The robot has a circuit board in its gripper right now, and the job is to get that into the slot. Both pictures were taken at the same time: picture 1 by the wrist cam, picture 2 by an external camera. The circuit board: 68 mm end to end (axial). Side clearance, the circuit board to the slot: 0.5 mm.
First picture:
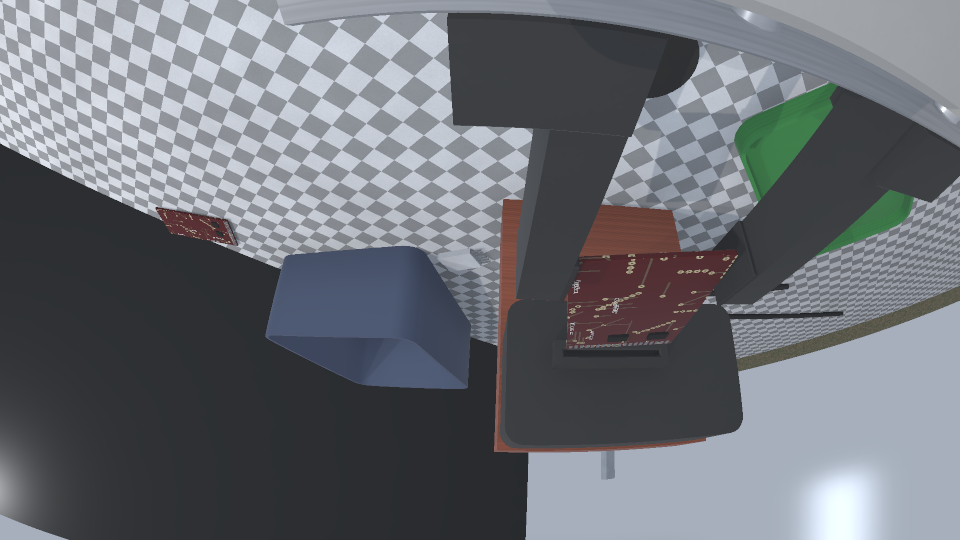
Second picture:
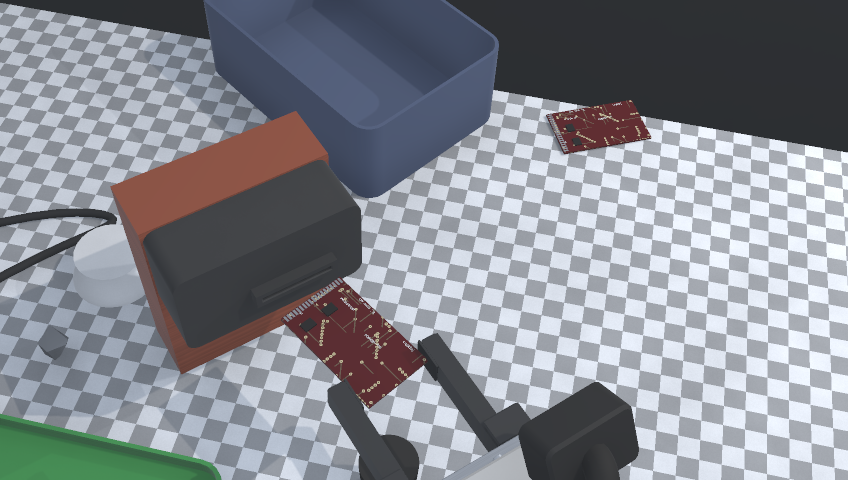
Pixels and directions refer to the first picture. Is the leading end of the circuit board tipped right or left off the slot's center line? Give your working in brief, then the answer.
Leading end at (619, 344)
50 mm back along its center line: (643, 289)
If it were straight, that would be at (677, 288)
The difference has a component of 32.4 px left
At about 3.39 px/mm, that's 32.4 / 3.39 = 9.6 mm
Its back end leans asin(9.6 / 50) = 11° that way, so its leading end points right
=> Right
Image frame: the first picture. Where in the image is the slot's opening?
(613, 352)
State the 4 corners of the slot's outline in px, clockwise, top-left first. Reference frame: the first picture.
(564, 349), (659, 349), (660, 355), (564, 355)
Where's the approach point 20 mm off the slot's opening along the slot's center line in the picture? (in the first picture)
(630, 337)
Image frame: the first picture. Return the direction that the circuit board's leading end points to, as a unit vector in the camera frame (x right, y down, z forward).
[0.19, 0.45, 0.88]
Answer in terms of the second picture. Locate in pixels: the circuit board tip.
(310, 298)
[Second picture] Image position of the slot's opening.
(297, 283)
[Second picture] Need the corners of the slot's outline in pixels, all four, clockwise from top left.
(263, 298), (331, 266), (331, 269), (263, 301)
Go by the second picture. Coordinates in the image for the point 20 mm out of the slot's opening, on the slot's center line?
(316, 311)
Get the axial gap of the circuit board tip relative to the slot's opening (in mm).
11.3 mm
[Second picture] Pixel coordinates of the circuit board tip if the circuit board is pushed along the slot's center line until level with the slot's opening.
(300, 282)
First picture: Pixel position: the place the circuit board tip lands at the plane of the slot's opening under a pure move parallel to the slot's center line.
(610, 352)
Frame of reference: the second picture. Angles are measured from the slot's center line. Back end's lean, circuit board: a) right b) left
a
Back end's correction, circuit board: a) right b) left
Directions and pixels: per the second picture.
b
